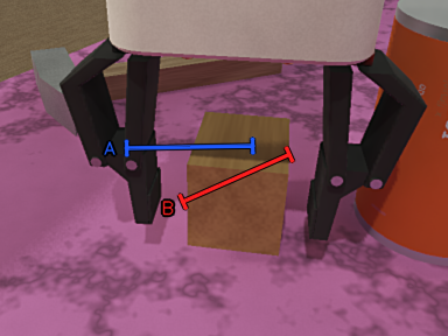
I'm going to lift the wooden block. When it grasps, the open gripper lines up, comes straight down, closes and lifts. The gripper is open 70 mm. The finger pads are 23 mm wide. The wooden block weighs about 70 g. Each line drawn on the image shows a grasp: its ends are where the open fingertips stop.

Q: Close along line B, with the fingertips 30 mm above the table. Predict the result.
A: A finger hits the wooden block on the way in.
